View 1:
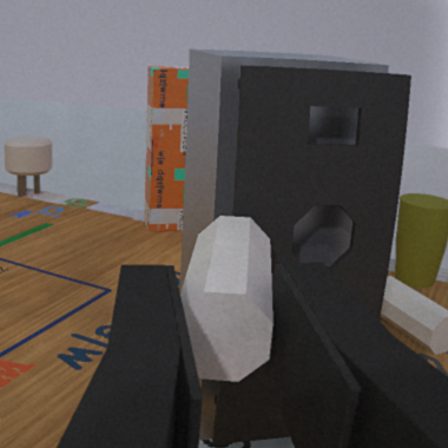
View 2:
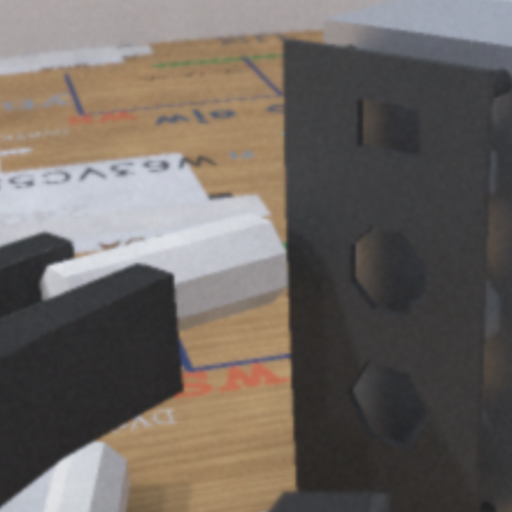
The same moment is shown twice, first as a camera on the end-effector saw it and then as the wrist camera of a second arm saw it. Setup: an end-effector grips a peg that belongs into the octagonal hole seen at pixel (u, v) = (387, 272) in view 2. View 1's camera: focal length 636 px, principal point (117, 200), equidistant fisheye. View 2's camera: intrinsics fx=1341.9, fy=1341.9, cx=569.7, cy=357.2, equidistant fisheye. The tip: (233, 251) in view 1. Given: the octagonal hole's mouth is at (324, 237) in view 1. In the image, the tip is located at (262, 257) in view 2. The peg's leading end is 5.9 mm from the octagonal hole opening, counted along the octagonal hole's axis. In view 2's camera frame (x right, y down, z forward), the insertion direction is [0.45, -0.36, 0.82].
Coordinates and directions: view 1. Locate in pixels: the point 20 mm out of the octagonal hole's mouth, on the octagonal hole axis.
(357, 266)
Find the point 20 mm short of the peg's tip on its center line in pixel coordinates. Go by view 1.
(229, 283)
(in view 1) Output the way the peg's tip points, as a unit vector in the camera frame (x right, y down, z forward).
[0.21, -0.26, 0.94]
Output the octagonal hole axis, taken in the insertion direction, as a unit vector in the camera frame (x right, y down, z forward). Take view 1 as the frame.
[-0.09, -0.27, 0.96]
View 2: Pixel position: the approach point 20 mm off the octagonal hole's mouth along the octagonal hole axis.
(325, 308)
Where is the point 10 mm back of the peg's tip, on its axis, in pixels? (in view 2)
(219, 269)
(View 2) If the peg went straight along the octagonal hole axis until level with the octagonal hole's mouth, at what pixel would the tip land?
(280, 248)
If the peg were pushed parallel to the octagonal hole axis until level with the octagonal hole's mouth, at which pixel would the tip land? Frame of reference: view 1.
(227, 242)
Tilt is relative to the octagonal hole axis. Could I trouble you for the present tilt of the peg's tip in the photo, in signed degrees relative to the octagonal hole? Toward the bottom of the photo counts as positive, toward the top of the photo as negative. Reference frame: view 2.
+10°
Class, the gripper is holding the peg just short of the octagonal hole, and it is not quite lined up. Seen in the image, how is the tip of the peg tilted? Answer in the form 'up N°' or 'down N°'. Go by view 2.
down 10°
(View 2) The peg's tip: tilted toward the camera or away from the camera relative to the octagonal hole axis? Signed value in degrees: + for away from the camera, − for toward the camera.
-14
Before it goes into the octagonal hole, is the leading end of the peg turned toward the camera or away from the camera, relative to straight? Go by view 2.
toward
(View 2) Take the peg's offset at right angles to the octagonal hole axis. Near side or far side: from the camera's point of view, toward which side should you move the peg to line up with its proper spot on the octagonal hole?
Near side
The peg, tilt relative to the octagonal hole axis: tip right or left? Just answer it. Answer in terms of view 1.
right
